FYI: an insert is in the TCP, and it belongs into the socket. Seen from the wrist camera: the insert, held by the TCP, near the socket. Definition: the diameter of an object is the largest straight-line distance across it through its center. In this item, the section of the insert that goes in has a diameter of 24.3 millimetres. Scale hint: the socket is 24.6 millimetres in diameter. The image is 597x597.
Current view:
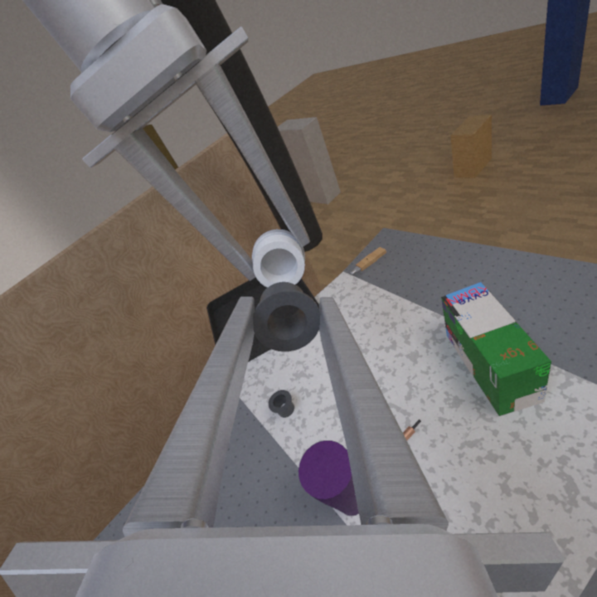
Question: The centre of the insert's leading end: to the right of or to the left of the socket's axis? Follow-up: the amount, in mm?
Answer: right, 1 mm
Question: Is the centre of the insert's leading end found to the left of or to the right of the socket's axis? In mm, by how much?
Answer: right, 1 mm
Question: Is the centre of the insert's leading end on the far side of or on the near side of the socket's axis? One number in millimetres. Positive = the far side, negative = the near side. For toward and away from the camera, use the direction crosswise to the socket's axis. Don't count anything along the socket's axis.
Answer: +1
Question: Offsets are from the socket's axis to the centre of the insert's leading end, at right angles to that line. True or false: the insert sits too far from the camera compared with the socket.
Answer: True
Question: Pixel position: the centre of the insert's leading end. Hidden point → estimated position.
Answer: [282, 302]
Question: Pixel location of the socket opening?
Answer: [278, 266]
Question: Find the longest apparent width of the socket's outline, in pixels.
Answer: 37 px
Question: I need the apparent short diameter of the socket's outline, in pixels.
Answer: 35 px
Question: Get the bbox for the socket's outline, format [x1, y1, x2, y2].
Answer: [260, 248, 297, 283]
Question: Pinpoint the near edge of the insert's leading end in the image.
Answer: [282, 281]
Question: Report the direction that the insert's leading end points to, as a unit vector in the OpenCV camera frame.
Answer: [-0.12, -0.43, 0.89]
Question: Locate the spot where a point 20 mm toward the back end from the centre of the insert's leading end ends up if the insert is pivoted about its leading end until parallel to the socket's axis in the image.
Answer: [283, 321]
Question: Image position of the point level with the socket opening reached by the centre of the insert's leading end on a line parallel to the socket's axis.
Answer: [281, 268]
